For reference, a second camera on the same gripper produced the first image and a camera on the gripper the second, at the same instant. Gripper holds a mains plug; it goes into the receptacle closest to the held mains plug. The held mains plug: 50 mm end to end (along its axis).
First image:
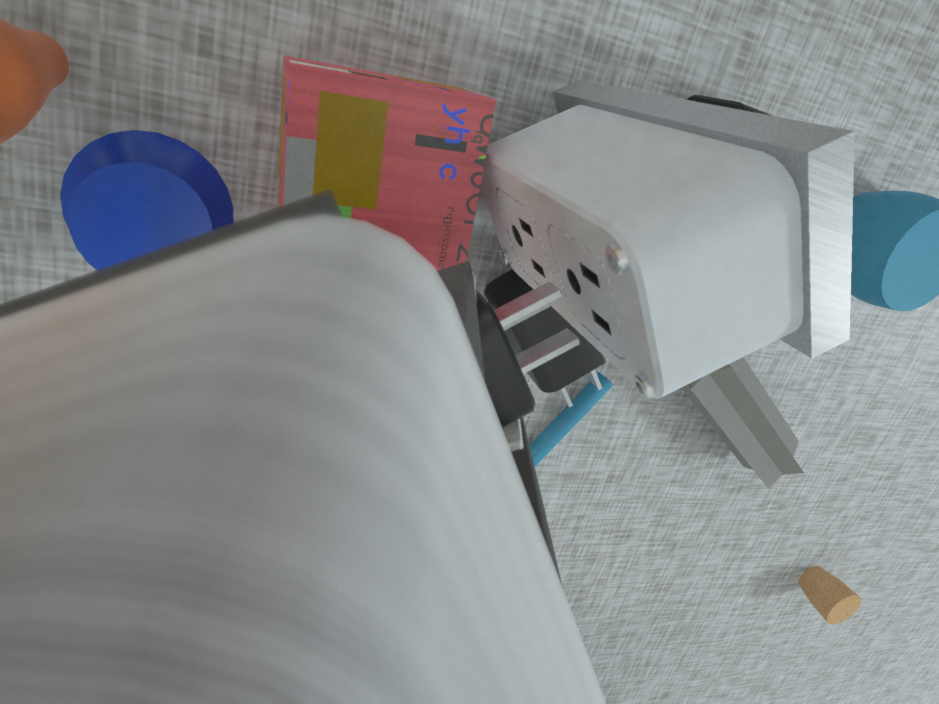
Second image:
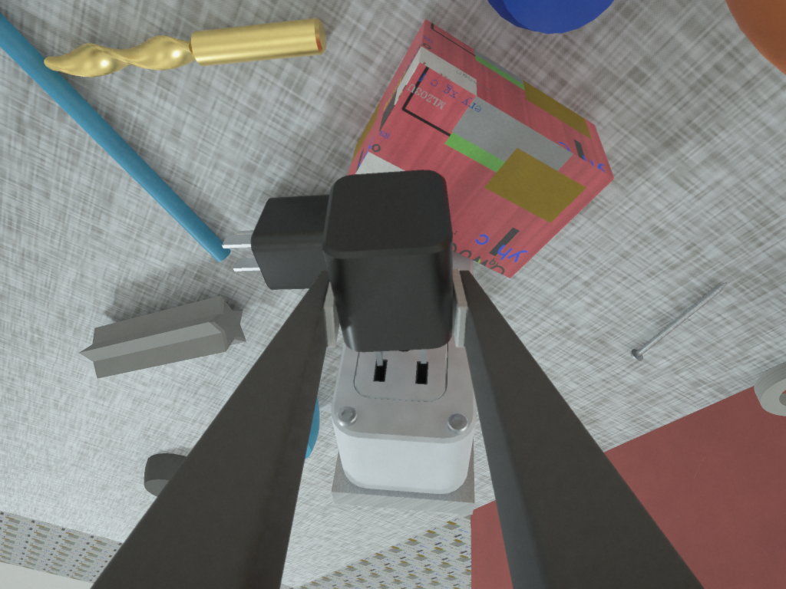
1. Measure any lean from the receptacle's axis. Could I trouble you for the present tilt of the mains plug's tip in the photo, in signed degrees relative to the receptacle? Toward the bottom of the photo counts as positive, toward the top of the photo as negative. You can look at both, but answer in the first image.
-2°

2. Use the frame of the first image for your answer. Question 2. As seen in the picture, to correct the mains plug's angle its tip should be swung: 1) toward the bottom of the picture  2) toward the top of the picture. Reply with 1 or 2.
1

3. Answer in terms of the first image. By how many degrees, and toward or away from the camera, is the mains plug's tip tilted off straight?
2 degrees, toward the camera.

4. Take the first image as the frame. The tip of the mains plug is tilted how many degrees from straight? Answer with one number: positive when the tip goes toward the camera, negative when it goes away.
+2°

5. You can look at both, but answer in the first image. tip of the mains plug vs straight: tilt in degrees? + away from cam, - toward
-2°
